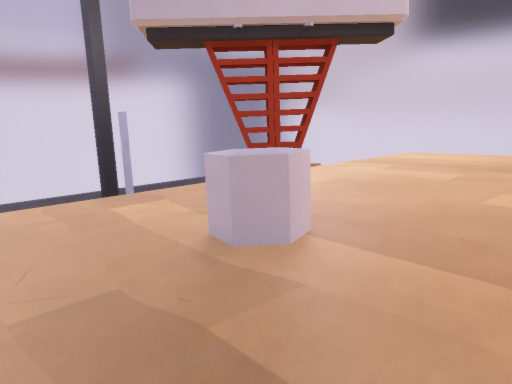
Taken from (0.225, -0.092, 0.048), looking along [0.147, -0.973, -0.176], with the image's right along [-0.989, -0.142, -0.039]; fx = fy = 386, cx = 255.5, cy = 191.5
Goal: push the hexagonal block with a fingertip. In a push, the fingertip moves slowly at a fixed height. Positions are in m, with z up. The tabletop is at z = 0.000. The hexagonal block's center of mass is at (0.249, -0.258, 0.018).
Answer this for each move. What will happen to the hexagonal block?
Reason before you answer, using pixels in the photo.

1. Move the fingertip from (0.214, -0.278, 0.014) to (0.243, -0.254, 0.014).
Center of mass: (258, 192)
Path: (337, 191) to (269, 202)
Looking along the push, its line passes 0.007 m left of the center of mass.
Pushing on the left turns it clockwise.
Answer: It slides, and turns clockwise by about 30° (seen from above).
